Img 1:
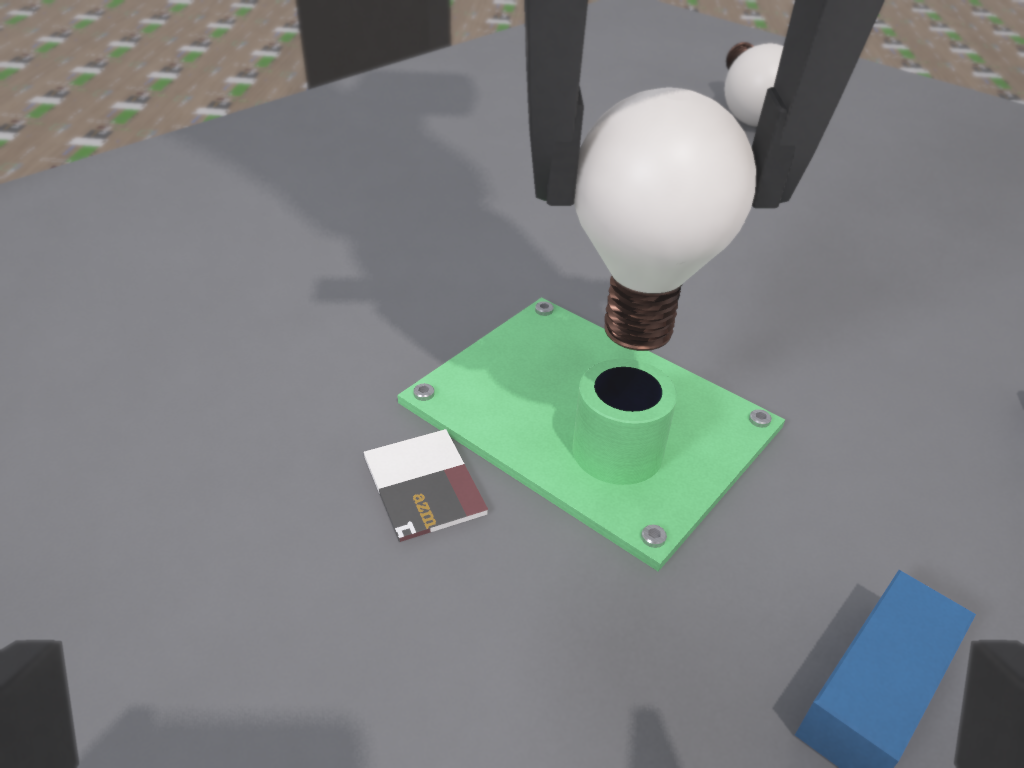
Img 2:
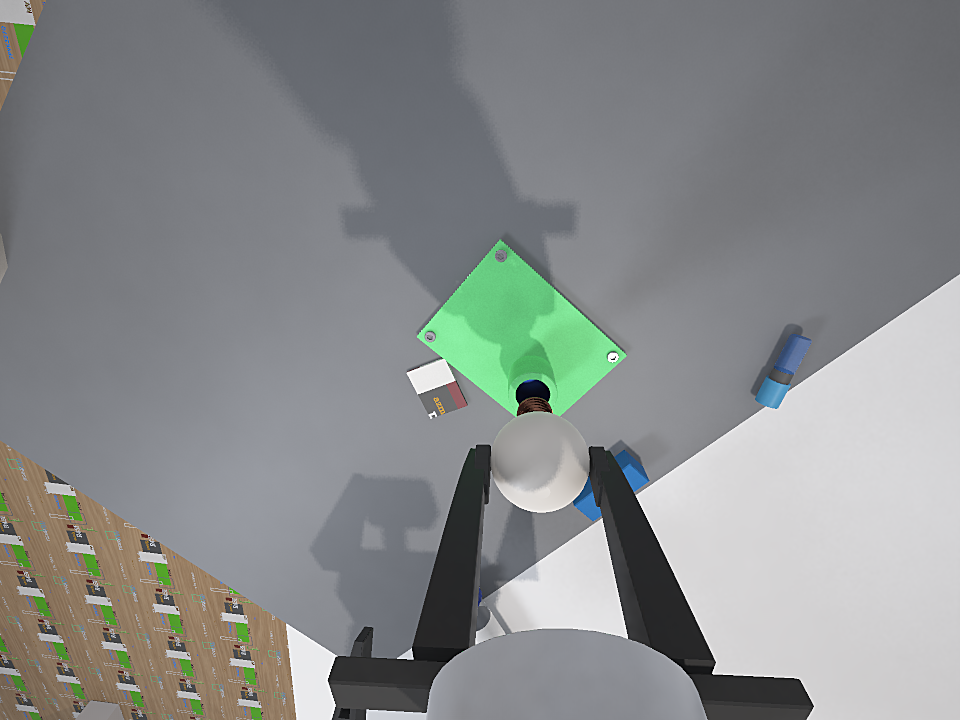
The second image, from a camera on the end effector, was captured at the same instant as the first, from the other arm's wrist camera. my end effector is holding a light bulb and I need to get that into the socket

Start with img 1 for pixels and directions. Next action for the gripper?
It's lined up and straight, so slide it straight in.
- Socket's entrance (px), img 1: [628, 388]
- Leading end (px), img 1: [637, 331]
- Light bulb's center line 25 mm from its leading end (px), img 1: [652, 241]
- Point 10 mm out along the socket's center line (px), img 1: [633, 358]
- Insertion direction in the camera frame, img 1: [-0.03, 0.75, 0.66]
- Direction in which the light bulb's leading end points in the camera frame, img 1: [-0.04, 0.75, 0.66]
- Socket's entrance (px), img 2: [532, 395]
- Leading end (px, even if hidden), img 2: [534, 412]
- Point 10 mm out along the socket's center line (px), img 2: [533, 404]
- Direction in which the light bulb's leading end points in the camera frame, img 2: [0.06, -0.39, 0.92]
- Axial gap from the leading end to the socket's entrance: 18 mm
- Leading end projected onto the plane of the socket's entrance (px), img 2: [532, 394]
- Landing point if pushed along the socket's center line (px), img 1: [628, 387]

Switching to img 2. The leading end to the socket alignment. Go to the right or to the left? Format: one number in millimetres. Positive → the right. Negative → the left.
0

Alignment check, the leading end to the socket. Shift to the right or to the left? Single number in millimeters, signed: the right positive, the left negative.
0
